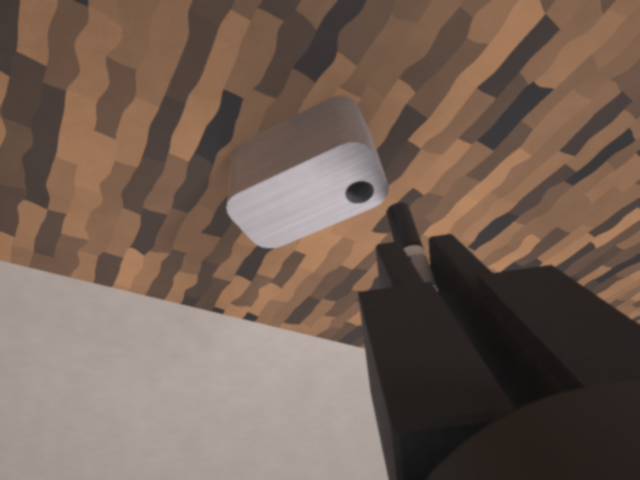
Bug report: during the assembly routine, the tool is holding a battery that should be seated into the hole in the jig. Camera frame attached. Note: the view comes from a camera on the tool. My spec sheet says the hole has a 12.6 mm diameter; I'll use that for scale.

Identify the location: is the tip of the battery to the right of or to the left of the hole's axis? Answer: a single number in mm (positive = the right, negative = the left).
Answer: 13
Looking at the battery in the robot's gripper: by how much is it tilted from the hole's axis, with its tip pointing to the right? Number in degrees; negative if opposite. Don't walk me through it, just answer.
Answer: 0.8
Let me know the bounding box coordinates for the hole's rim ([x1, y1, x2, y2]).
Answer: [345, 181, 374, 203]
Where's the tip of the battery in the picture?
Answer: (397, 210)
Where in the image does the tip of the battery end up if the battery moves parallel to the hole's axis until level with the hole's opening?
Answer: (394, 202)
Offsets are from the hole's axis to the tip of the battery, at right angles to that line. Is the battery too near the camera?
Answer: No
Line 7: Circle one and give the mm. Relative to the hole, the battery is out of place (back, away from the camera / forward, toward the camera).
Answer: Back, away from the camera, 11 mm
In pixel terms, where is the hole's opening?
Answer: (359, 192)
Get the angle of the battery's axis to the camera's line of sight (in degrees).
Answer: 45.7
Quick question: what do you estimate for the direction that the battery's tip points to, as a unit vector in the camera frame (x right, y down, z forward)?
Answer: [-0.09, -0.73, 0.68]
